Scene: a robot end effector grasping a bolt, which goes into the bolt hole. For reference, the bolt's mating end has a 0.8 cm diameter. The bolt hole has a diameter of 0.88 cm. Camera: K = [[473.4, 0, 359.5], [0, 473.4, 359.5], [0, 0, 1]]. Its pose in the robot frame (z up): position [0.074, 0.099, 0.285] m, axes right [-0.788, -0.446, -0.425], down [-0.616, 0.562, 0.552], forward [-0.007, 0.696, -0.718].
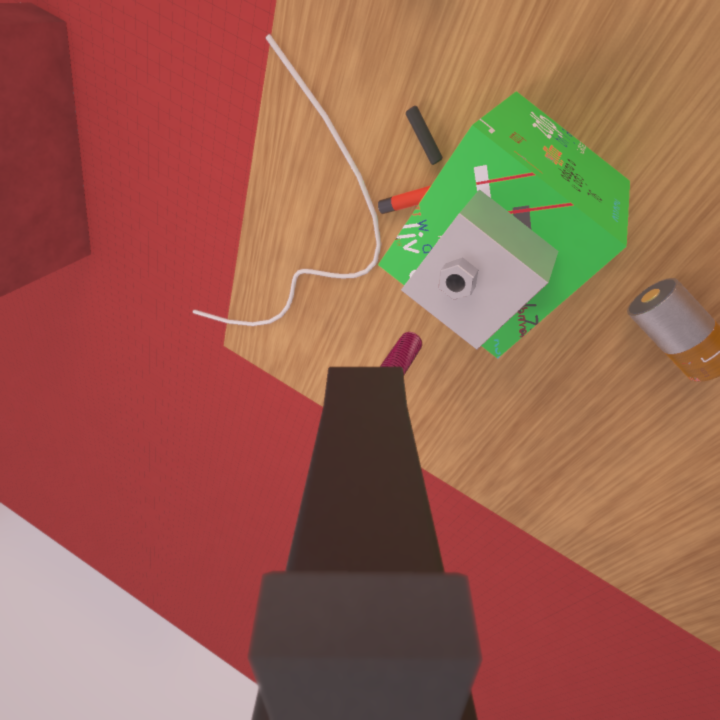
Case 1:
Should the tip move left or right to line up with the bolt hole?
left
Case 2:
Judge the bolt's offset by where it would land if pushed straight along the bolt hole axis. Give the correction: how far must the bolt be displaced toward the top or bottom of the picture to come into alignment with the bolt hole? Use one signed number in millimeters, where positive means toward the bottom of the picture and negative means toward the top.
+9 mm
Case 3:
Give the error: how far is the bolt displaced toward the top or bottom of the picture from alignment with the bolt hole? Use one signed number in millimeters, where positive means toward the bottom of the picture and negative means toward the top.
-9 mm
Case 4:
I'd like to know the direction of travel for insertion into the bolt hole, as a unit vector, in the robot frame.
[0.00, 0.00, -1.00]
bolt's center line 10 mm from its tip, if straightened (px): (400, 357)
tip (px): (411, 341)
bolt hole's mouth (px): (455, 283)
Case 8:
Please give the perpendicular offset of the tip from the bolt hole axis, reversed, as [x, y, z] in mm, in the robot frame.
[-2.8, 8.3, 0.0]
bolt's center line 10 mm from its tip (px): (400, 357)
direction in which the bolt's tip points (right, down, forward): [0.42, -0.55, 0.72]
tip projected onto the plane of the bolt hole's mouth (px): (461, 265)
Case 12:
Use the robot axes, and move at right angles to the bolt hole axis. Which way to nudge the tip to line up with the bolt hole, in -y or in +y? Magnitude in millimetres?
8 mm +y
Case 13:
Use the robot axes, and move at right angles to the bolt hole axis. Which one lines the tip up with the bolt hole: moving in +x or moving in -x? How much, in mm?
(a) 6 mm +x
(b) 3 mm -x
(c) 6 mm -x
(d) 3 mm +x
b
